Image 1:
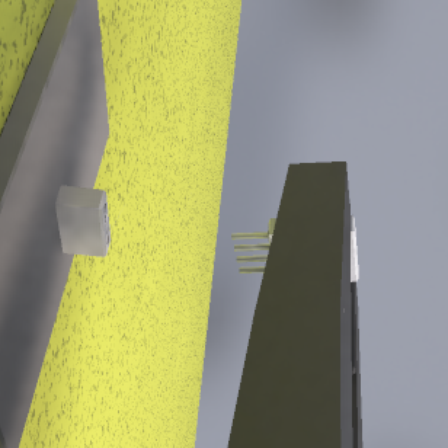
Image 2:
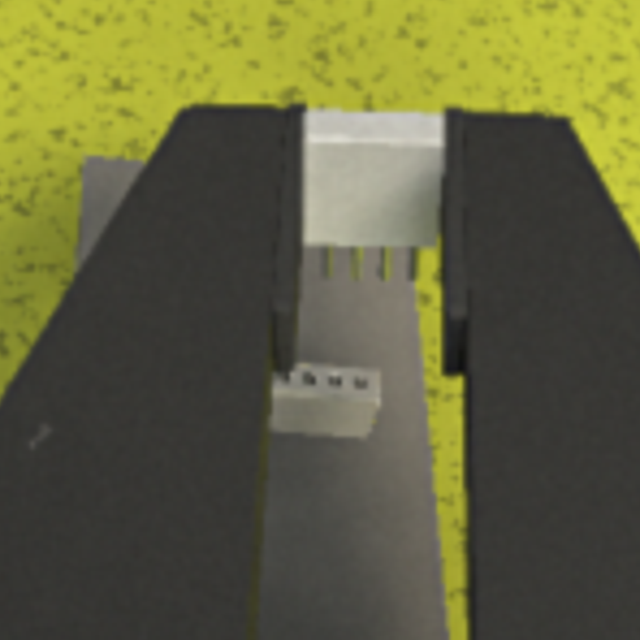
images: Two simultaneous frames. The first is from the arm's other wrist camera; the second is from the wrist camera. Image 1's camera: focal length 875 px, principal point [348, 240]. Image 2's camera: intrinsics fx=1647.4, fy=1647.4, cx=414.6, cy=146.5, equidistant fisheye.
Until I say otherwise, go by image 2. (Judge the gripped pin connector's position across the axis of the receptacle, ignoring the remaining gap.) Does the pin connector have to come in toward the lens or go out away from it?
out
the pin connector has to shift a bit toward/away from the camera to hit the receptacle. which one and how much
away, 2.8 mm
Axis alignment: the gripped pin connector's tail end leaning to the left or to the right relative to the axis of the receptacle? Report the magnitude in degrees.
Left, 11.5°
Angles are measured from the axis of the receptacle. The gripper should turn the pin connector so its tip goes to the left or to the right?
So the tip goes to the left.
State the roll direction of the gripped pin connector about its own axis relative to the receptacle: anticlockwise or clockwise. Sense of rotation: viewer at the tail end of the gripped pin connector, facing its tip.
Clockwise
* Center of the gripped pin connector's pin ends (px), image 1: [235, 253]
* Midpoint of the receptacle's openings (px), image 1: [106, 224]
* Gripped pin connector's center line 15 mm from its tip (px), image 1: [332, 249]
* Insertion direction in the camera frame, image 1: [-0.99, -0.11, -0.09]
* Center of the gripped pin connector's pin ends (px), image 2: [370, 276]
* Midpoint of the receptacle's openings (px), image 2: [322, 379]
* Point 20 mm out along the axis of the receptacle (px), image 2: [366, 252]
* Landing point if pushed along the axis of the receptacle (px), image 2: [324, 404]
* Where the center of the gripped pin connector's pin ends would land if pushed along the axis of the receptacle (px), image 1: [102, 239]
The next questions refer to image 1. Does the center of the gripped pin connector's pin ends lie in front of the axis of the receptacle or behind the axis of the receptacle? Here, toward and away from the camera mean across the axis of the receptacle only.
In front
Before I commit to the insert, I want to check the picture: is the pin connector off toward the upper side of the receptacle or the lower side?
It's off toward the lower side in the picture.
